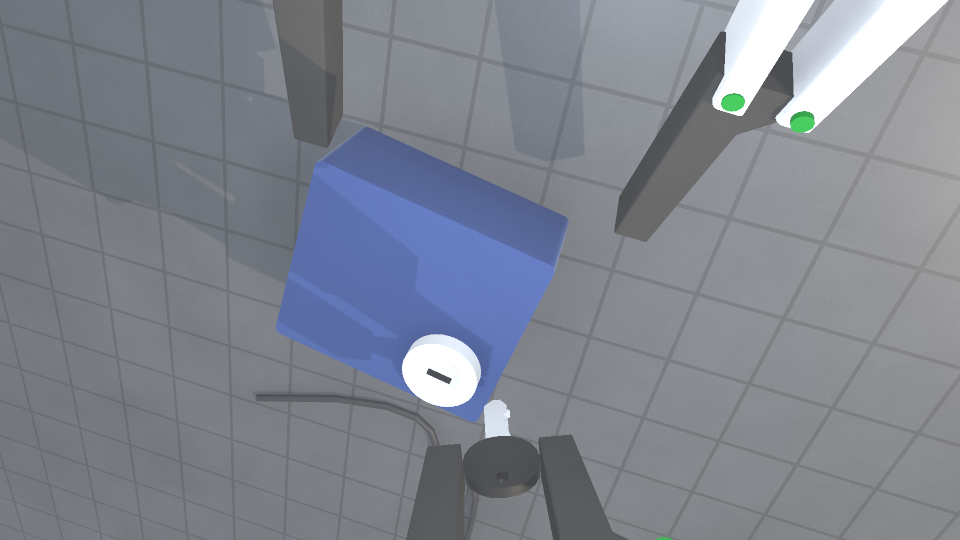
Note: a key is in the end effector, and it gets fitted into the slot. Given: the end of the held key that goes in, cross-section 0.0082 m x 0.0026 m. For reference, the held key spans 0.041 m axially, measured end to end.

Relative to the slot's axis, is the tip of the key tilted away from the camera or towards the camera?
away
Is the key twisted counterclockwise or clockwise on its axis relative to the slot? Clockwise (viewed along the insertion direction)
counterclockwise
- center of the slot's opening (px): [439, 376]
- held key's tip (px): [496, 403]
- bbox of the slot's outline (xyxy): [426, 367, 452, 384]
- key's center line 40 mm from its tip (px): [503, 489]
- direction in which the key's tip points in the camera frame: [-0.02, -0.42, 0.91]
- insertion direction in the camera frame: [0.24, -0.48, 0.84]
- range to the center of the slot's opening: 22.2 cm
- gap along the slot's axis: 1.5 mm
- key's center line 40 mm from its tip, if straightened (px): [465, 496]
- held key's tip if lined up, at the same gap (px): [437, 378]
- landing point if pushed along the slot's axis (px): [497, 400]
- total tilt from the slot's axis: 16 deg
